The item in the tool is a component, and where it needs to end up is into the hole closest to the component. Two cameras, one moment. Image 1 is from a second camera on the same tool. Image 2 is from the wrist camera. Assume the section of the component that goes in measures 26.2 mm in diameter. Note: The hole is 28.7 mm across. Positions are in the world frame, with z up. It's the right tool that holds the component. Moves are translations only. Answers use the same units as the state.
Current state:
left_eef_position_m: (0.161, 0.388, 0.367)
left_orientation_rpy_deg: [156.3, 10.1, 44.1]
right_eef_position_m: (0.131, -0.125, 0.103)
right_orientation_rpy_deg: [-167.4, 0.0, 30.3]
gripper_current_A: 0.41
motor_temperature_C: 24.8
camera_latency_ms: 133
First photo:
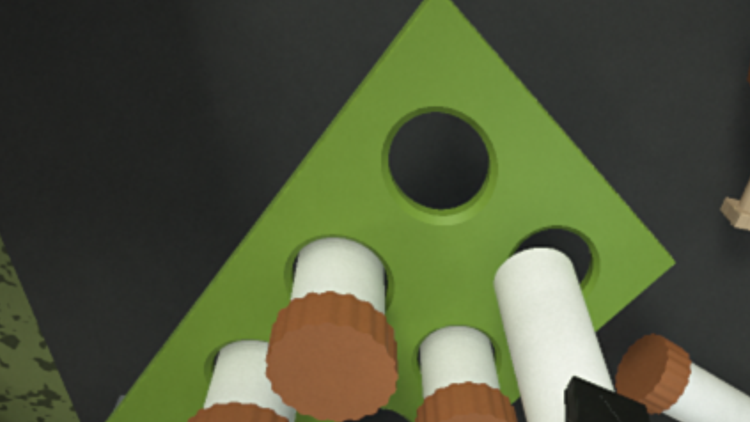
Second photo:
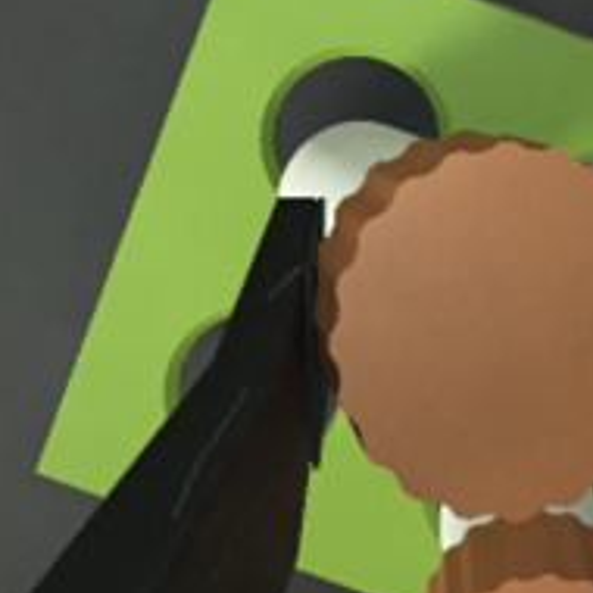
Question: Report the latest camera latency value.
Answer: 133 ms
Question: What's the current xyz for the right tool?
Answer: (0.131, -0.125, 0.103)
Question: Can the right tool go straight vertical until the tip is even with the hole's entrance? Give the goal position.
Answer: (0.131, -0.125, 0.096)
